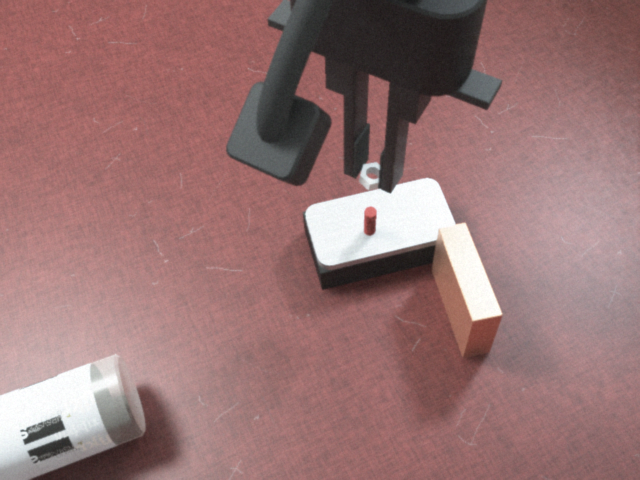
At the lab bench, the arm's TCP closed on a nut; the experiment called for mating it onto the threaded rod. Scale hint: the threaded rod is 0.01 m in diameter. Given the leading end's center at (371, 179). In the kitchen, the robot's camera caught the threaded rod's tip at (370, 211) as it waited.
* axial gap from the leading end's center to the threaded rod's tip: 37.9 mm
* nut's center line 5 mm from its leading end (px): (372, 175)
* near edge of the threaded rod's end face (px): (370, 216)
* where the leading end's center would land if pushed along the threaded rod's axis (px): (369, 208)
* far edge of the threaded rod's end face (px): (370, 205)

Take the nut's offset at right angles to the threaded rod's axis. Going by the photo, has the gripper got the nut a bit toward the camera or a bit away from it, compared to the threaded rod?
A bit away from the camera, 2.1 mm.

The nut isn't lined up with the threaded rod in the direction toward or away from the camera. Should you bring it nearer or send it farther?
Nearer
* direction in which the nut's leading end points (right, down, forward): [-0.07, 0.45, 0.89]

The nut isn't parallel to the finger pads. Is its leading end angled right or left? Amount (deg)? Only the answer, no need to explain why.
7° left
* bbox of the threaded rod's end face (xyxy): [364, 205, 377, 216]
